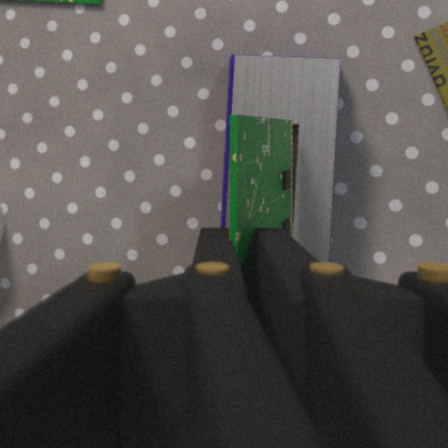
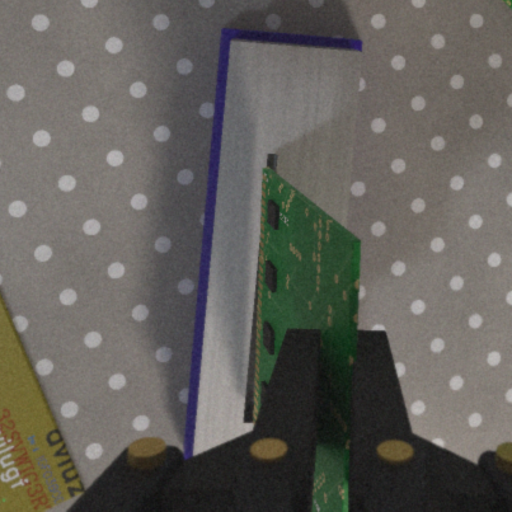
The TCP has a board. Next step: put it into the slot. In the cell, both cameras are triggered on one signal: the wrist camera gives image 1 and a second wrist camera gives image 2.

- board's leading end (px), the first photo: (290, 229)
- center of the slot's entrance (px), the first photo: (289, 230)
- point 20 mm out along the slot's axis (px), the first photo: (292, 243)
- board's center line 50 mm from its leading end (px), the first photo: (248, 268)
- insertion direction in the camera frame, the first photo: [0.13, 0.00, 0.99]
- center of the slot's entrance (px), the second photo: (260, 288)
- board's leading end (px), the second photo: (260, 304)
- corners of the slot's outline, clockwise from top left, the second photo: (267, 155), (277, 155), (253, 421), (243, 421)
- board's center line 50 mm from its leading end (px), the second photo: (326, 404)
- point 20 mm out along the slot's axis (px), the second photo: (261, 319)
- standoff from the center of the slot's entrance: 7.0 mm
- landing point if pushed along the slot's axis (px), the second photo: (260, 294)
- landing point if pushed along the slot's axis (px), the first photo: (289, 225)
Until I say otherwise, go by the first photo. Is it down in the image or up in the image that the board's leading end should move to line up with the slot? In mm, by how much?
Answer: down, 1.5 mm
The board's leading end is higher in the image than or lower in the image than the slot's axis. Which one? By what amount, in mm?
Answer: higher, 1.5 mm
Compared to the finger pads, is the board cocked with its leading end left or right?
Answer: right
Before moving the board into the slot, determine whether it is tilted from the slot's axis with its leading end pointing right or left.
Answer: right
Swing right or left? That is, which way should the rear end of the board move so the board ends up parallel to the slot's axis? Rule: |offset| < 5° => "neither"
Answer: right
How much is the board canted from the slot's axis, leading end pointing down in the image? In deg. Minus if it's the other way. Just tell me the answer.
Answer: 0
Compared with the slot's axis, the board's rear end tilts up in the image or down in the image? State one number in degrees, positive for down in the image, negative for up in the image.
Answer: 0
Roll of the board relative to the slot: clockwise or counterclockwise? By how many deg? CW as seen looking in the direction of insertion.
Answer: counterclockwise, 3°
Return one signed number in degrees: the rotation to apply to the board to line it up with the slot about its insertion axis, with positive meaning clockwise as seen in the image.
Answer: 3
